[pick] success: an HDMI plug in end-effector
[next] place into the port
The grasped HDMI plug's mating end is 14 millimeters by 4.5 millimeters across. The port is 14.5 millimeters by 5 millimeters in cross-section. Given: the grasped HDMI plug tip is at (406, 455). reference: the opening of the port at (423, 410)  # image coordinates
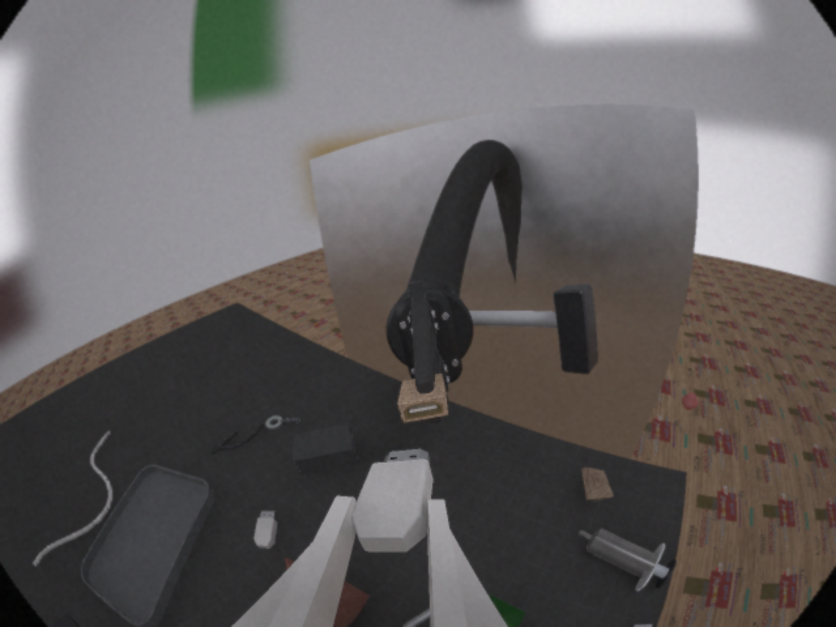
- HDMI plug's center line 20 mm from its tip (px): (396, 496)
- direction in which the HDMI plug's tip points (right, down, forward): [0.11, -0.11, 0.99]
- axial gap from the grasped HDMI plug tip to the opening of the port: 29 mm
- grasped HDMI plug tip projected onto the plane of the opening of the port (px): (412, 412)
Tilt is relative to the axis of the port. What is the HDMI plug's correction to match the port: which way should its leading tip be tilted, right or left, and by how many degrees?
Left, 4 degrees
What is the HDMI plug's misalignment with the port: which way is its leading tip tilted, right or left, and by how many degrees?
Right, 4 degrees
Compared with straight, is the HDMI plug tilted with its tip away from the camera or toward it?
It's tilted with its tip away from the camera.
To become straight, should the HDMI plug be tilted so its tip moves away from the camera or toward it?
It should be tilted so its tip moves toward the camera.
